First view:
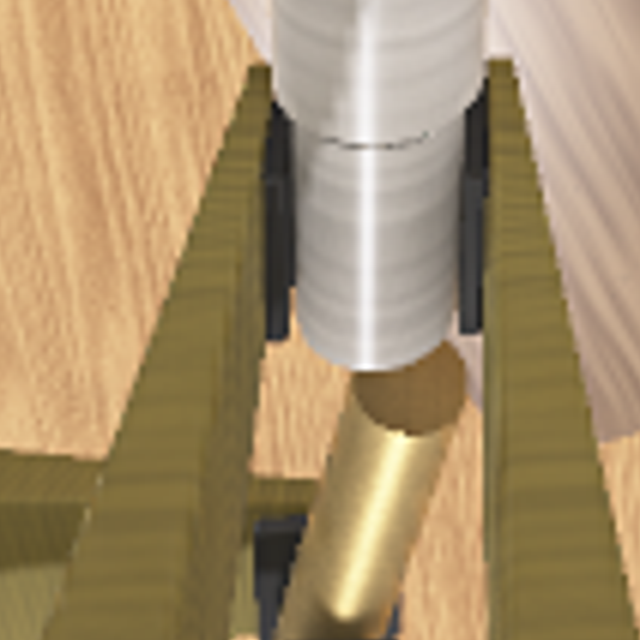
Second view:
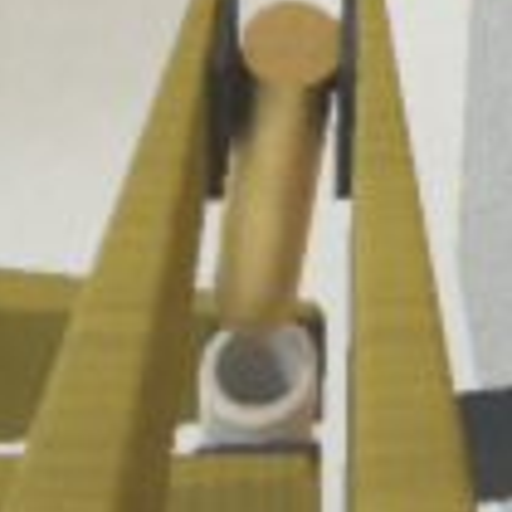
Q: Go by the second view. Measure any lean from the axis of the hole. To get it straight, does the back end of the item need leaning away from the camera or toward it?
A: Away from the camera

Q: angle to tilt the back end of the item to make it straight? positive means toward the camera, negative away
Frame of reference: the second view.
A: -11.3°

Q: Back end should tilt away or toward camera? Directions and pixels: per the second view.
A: away

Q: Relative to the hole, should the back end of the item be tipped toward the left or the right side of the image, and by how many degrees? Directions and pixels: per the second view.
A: Toward the left side, 4.0 degrees

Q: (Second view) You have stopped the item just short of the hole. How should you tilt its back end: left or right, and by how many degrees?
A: Left, 4.0°

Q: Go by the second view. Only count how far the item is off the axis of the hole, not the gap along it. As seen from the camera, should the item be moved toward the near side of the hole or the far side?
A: near

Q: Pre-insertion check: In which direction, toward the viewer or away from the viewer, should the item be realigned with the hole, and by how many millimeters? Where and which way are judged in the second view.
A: Toward the viewer, 3.1 mm

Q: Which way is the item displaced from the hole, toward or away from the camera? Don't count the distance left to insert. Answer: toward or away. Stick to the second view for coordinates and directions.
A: away
